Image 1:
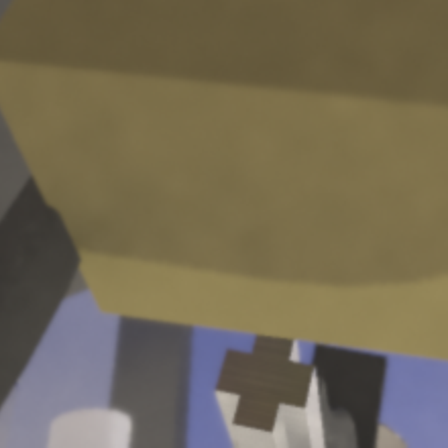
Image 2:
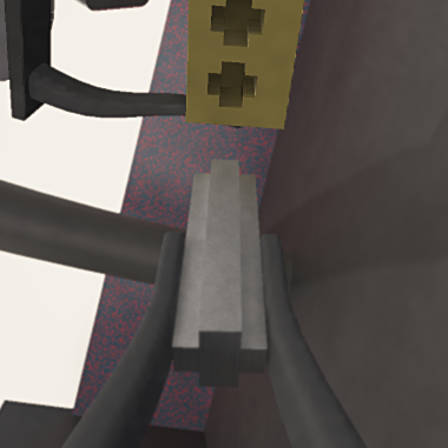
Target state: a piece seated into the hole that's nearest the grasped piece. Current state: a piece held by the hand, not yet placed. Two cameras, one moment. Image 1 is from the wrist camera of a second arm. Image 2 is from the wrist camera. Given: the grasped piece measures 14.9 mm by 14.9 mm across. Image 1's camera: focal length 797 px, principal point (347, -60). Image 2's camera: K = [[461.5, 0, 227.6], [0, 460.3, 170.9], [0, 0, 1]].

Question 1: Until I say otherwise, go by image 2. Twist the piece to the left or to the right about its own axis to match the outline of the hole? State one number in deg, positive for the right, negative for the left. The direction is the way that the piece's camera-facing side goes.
3
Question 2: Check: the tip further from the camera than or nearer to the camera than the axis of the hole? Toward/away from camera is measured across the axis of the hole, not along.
Further
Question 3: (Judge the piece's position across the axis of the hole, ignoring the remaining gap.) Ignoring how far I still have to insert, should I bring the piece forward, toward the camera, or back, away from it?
I should bring it forward.
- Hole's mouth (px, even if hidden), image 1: (268, 204)
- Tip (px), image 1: (265, 377)
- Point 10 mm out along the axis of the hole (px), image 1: (275, 246)
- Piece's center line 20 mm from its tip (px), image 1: (275, 422)
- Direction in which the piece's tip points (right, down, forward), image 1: [-0.02, -0.76, -0.65]
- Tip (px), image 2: (224, 184)
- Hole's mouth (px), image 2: (232, 85)
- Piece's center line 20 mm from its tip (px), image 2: (222, 239)
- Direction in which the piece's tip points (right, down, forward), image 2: [0.01, -0.56, 0.83]
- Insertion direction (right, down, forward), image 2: [0.01, -0.56, 0.83]
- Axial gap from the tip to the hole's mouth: 5.1 cm
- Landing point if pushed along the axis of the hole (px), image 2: (227, 98)
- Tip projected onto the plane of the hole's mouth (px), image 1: (227, 209)
